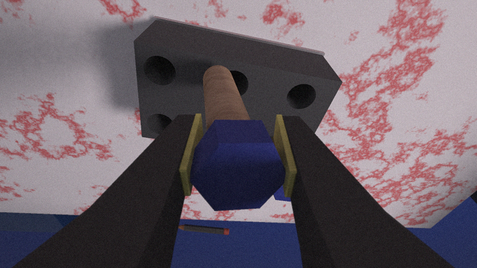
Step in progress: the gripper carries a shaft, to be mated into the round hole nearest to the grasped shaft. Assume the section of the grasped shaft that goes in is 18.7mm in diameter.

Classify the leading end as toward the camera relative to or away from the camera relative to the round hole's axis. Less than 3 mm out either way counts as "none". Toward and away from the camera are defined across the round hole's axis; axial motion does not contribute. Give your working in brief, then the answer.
Leading end at (217, 80), round hole at (233, 84)
Gap along the axis ≈ 12.1 mm
Pushed straight in, it lands at (219, 71)
Its miss has a component of 11.4 px toward the camera
Scale that way ≈ 1.33 px/mm
Offset = 11.4 / 1.33 = 8.6 mm
Answer: Toward

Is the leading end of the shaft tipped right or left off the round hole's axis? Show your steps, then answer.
Leading end at (217, 80)
50 mm back along its center line: (226, 115)
If it were straight, that would be at (210, 129)
The difference has a component of 14.5 px right
At about 2.18 px/mm, that's 14.5 / 2.18 = 6.7 mm
Its tail end leans asin(6.7 / 50) = 8° that way, so its leading end points left
Answer: Left

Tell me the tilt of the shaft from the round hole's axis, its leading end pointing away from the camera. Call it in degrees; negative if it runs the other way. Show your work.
If it were straight, the shaft would be seen about 27° from end-on
It's seen about 19° from end-on
Its tail end leans 27 - 19 = 8° toward the camera, so its leading end points away from the camera
Answer: +8
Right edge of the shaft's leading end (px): (232, 80)
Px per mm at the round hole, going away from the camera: 1.3
